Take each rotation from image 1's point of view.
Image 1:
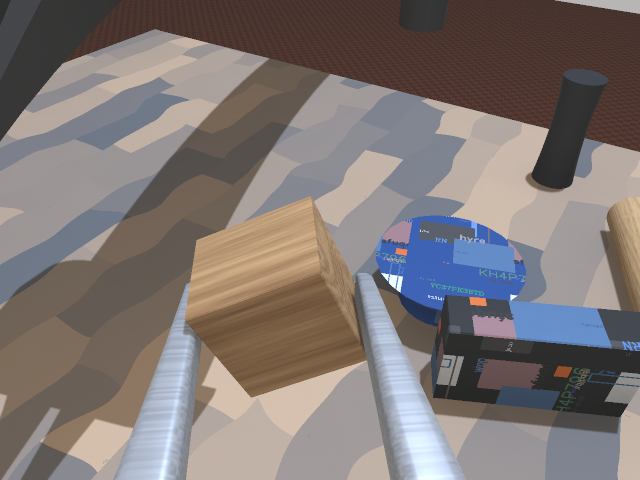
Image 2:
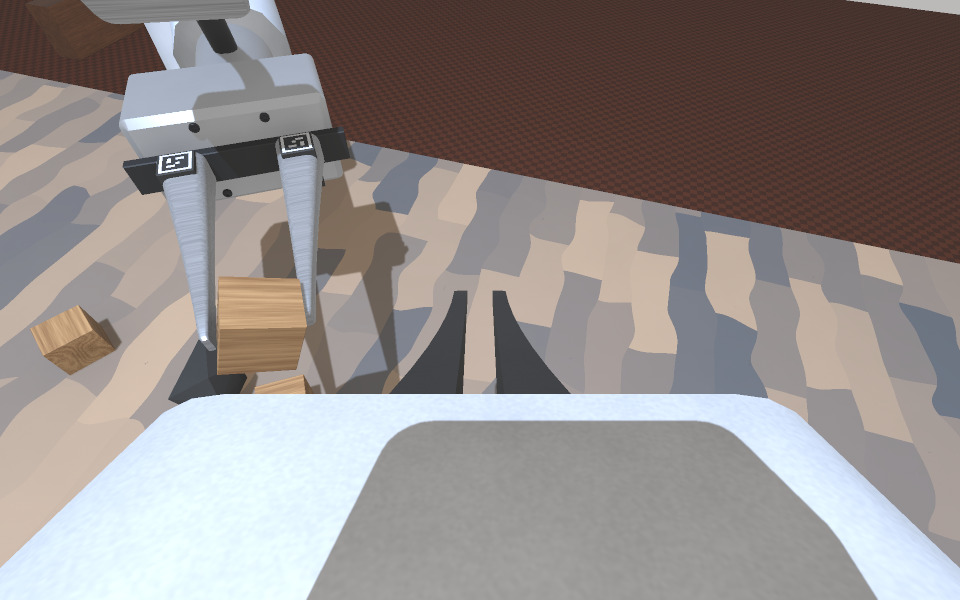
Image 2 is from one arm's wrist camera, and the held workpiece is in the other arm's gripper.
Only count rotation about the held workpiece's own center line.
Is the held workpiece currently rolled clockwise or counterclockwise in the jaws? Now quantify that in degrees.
23° counterclockwise

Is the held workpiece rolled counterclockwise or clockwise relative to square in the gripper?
counterclockwise

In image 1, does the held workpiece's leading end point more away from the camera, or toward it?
away
